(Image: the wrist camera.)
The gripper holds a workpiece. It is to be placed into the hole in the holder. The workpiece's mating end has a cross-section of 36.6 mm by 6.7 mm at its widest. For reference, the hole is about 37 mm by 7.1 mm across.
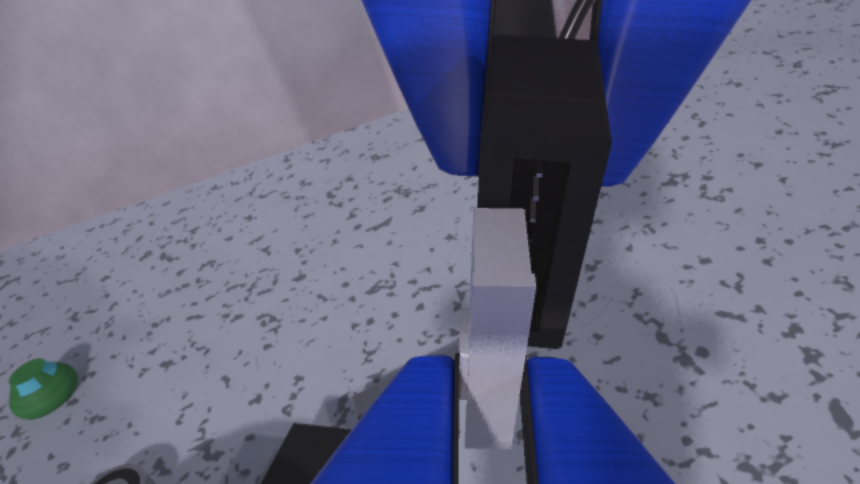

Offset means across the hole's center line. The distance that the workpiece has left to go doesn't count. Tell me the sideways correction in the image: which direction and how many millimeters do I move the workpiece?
Right, 5.2 mm

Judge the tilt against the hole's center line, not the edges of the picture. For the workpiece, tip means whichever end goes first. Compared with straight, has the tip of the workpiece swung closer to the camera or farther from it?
farther

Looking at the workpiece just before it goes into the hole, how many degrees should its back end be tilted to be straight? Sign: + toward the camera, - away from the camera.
-3°

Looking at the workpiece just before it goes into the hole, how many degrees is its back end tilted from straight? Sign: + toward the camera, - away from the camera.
+3°

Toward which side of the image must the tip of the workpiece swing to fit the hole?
Right

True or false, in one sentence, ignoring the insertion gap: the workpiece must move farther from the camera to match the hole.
False, it must not move farther from the camera.

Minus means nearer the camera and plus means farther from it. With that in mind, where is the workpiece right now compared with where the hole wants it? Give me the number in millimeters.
+7.4 mm

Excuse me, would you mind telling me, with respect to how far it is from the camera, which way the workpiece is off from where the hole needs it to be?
Too far from the camera
